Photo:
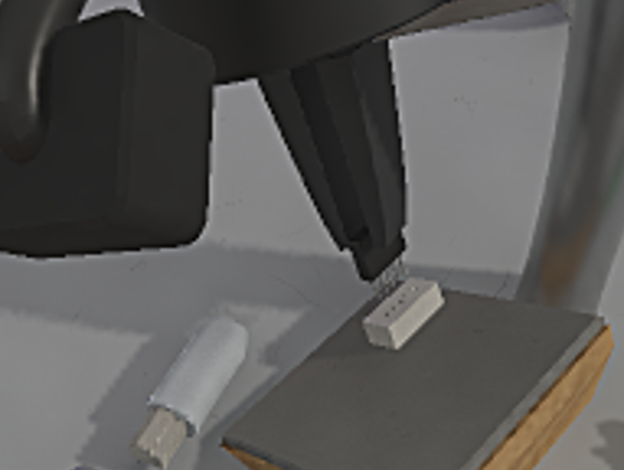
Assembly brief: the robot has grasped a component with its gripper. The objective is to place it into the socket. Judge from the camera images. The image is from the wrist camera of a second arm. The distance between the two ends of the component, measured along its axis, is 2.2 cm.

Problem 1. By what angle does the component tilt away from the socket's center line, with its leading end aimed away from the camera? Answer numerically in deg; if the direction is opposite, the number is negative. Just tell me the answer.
0
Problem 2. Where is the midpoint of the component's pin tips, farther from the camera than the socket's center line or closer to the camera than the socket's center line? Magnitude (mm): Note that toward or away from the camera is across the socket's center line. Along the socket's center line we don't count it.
1.6 mm closer
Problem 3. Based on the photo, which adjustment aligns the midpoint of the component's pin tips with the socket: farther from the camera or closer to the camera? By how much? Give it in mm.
1.6 mm farther
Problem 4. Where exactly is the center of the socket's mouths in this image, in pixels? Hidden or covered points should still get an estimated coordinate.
[399, 301]
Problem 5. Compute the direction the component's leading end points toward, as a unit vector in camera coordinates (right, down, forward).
[0.38, 0.79, 0.48]
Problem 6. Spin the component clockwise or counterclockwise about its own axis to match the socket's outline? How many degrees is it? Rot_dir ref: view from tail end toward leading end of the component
Can't tell exactly from this view: probably between 30° clockwise and 1° counterclockwise. I'd look again from closer, or from another side.
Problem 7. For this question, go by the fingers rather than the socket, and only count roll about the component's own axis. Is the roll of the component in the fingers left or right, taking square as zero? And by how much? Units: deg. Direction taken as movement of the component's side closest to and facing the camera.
Unclear from this view: somewhere between 24° left and 6° right. I'd look again from closer, or from another side.
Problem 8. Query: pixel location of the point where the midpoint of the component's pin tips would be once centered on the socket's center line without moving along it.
[393, 281]
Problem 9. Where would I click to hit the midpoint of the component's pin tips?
[391, 285]
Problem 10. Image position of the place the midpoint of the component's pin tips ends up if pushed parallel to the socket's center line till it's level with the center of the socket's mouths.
[398, 304]
